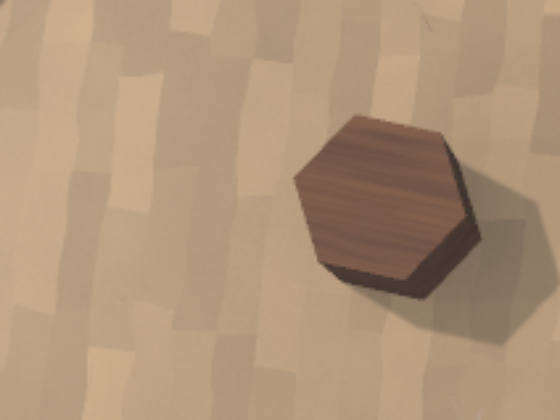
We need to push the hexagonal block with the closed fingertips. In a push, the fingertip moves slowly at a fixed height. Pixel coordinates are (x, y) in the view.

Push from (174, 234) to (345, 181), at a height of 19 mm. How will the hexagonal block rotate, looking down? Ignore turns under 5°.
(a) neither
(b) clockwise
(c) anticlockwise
b
